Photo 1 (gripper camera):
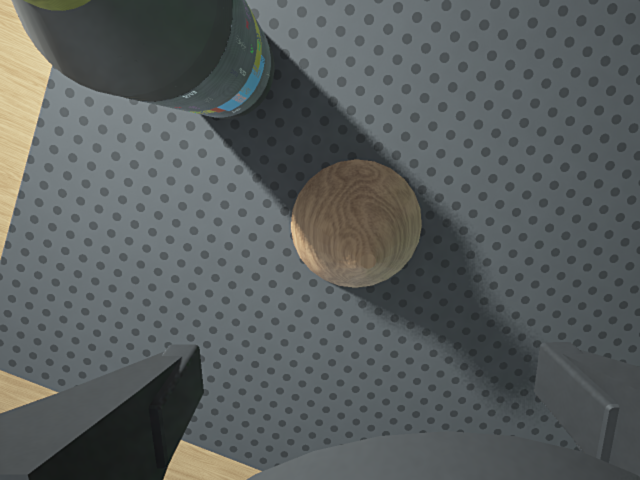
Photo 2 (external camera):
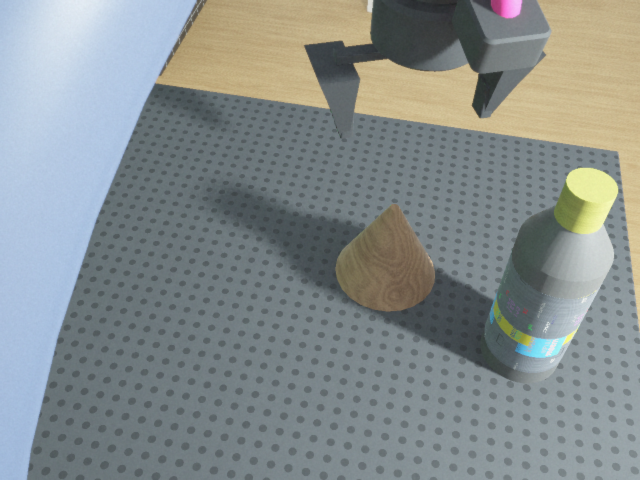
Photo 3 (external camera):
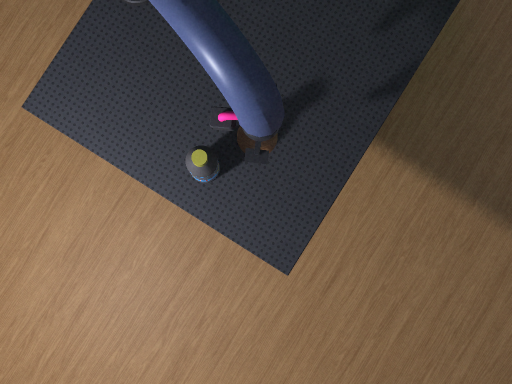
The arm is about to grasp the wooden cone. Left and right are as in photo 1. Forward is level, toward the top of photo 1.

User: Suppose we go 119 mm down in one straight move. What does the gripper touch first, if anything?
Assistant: Nothing
